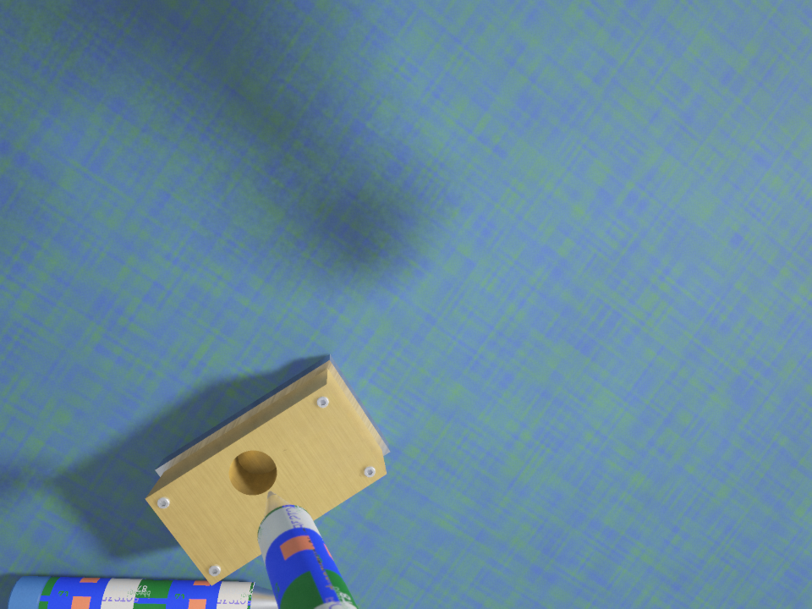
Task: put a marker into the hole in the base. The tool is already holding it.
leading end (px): [270, 493]
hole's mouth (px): [253, 472]
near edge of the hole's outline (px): [259, 451]
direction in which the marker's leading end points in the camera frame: [-0.38, -0.11, 0.92]
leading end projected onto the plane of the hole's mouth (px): [278, 460]
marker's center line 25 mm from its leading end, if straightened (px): [261, 527]
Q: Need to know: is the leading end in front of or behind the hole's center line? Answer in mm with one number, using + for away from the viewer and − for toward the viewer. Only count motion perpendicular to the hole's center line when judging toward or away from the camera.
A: -8.1
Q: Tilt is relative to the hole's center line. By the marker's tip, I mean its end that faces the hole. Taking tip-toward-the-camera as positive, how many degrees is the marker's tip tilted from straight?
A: -5 degrees
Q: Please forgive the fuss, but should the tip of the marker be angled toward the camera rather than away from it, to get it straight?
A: Yes
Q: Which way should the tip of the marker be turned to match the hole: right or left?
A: Right
